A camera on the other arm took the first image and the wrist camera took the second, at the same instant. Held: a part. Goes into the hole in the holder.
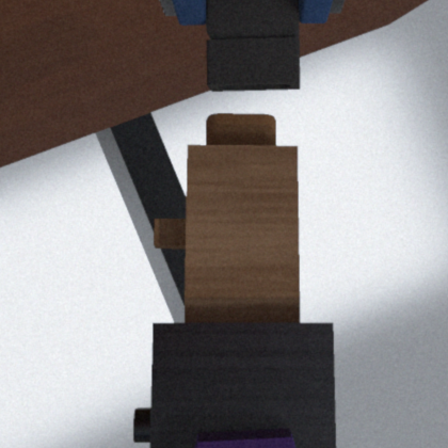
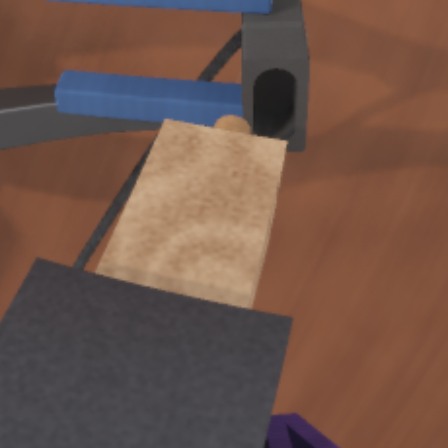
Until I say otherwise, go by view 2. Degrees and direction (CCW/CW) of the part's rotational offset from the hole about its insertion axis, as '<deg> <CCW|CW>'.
6 CW
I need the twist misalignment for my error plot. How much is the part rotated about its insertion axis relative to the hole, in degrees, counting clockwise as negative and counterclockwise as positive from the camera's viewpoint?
-6°
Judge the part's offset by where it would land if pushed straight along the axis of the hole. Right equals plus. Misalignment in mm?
-7 mm
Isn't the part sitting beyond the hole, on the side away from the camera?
Yes
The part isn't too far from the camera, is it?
Yes, it is.
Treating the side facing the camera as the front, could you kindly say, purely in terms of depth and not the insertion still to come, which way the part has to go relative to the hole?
Toward the front
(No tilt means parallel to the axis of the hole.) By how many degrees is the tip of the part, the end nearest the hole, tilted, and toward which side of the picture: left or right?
10° to the right
